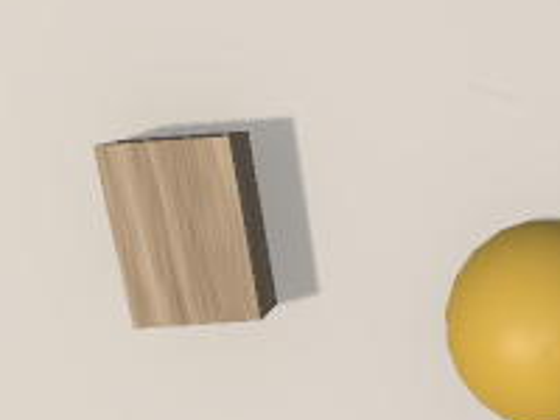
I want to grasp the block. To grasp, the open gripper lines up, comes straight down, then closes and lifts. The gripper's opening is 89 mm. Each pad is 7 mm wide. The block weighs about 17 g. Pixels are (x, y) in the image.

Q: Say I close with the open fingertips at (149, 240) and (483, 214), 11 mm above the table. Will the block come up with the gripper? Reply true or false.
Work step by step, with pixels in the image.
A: Way in: a finger hits the block at (124, 240).
Answer: false
